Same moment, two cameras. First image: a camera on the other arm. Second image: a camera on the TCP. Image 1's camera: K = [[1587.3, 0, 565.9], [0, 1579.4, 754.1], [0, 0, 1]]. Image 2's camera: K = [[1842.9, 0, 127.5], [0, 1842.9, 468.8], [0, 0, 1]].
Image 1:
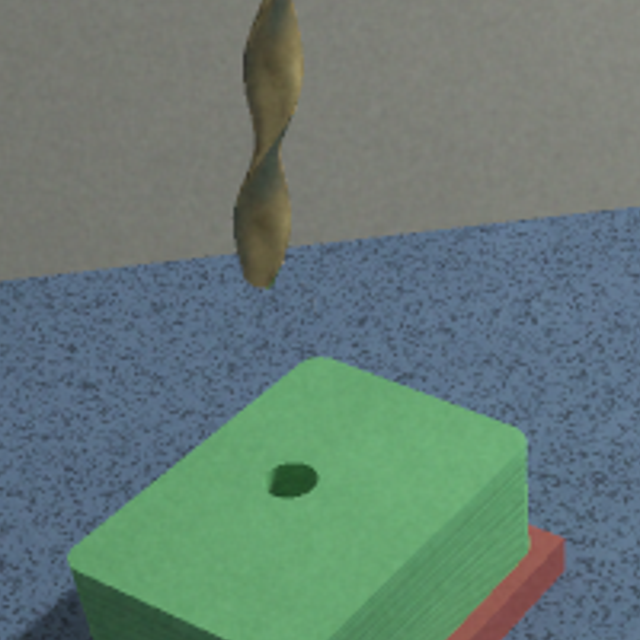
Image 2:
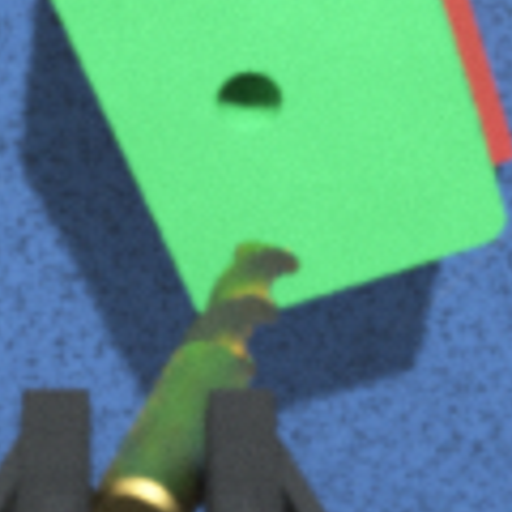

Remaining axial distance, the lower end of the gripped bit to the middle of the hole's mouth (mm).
33.4 mm

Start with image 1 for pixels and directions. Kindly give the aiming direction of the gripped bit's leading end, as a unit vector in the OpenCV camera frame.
[-0.16, 0.87, 0.46]

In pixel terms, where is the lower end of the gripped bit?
(257, 281)

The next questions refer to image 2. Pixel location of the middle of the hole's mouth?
(249, 101)

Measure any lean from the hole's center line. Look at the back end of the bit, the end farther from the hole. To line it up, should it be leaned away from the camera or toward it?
Away

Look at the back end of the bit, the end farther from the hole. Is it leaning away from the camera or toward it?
Toward it

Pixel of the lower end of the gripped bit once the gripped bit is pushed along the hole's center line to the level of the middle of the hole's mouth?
(254, 101)

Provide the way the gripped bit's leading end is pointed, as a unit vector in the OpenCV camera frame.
[0.19, -0.35, 0.92]

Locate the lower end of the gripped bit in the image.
(267, 258)

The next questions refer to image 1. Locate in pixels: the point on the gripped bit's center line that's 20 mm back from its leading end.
(269, 120)

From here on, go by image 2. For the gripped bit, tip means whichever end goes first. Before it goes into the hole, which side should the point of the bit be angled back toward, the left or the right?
It should be angled back toward the left.

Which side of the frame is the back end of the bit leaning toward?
Left

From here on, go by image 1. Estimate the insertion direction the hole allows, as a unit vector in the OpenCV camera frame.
[0.01, 0.66, 0.75]

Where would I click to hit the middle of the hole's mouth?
(290, 480)

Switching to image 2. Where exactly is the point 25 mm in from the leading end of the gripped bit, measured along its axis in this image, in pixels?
(235, 322)

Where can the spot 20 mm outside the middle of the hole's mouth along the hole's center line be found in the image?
(256, 190)

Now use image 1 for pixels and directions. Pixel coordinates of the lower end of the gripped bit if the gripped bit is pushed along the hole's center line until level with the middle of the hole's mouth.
(292, 482)

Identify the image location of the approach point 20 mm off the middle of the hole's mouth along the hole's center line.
(270, 365)

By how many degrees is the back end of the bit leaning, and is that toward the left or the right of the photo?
14°, toward the right.

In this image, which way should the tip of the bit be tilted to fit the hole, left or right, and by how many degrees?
Right, 14 degrees

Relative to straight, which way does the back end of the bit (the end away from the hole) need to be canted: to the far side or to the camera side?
Camera side

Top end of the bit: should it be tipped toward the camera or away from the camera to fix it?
toward
